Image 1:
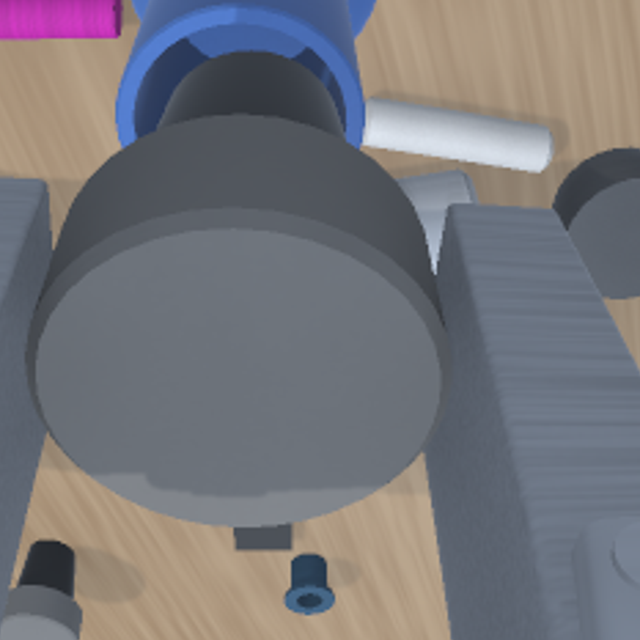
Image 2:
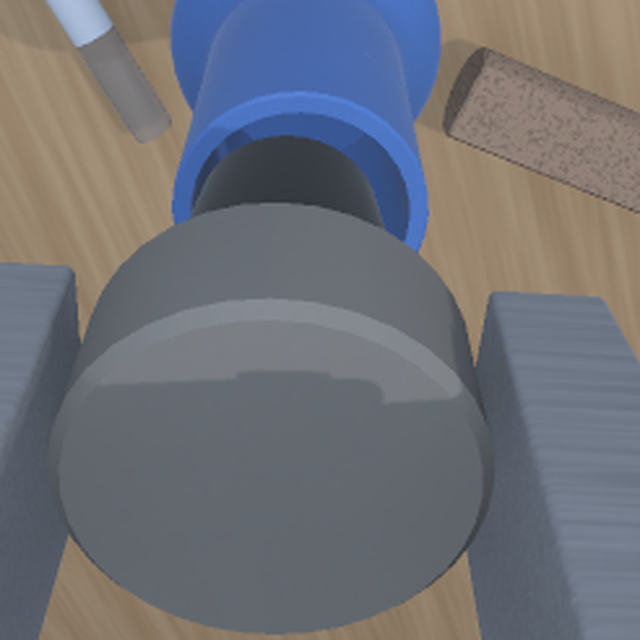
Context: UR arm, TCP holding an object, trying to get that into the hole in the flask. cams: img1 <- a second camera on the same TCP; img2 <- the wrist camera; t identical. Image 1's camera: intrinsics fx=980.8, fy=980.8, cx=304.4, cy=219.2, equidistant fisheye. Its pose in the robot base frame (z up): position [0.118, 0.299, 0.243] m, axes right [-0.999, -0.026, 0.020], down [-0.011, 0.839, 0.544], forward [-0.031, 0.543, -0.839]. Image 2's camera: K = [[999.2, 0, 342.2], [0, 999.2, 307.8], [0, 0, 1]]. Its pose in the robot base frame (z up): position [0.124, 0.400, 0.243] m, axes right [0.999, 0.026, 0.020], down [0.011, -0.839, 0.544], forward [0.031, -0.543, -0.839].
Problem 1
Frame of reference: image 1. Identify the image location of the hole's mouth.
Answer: (239, 123)

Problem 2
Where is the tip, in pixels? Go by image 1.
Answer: (251, 131)

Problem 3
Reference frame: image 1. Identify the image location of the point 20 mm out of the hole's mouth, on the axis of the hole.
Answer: (231, 220)

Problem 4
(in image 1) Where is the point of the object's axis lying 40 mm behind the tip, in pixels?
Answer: (238, 374)

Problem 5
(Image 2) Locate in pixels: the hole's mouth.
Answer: (300, 215)

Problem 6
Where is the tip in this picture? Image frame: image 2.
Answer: (288, 219)

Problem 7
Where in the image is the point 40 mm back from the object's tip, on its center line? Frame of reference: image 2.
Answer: (274, 469)

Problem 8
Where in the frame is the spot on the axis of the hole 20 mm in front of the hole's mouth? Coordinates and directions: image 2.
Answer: (297, 315)

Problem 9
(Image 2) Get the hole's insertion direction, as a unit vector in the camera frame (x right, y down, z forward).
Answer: [-0.02, -0.54, 0.84]

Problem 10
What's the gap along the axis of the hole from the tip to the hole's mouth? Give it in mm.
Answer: 1.4 mm

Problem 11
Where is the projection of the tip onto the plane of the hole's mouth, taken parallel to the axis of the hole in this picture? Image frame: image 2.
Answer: (288, 213)

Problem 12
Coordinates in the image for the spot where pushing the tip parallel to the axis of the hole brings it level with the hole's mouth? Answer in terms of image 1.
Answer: (251, 125)
